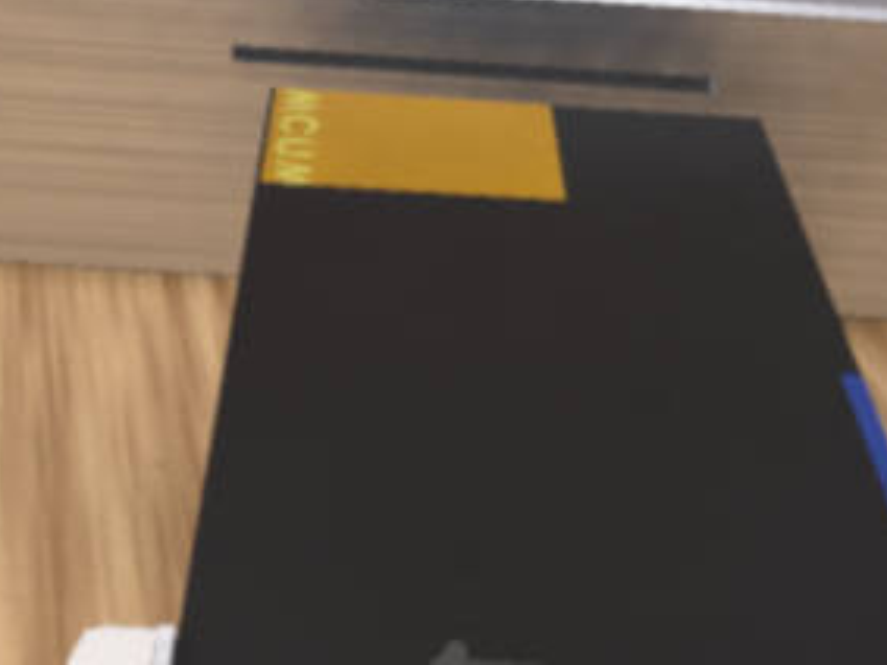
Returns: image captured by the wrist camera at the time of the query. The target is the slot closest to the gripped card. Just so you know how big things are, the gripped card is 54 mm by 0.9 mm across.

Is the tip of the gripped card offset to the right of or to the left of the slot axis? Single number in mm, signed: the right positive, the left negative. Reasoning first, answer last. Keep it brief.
Tip at x=515, y=105, slot at x=474, y=69
Gap along the axis ≈ 6.3 mm
Pushed straight in, it lands at x=512, y=75
Its miss has a component of 36.9 px to the right
Scale that way ≈ 8.79 px/mm
Offset = 36.9 / 8.79 = 4.2 mm
So: 4.2
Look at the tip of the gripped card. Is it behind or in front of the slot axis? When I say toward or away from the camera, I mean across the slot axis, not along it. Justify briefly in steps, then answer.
Tip at x=515, y=105, slot at x=474, y=69
Gap along the axis ≈ 6.3 mm
Pushed straight in, it lands at x=512, y=75
Its miss has a component of 9.5 px away from the viewer
Scale that way ≈ 7.6 px/mm
Offset = 9.5 / 7.6 = 1.2 mm
So: Behind
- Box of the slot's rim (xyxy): [234, 45, 714, 93]
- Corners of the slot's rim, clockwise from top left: x=234, y=45, x=714, y=77, x=711, y=93, x=234, y=61
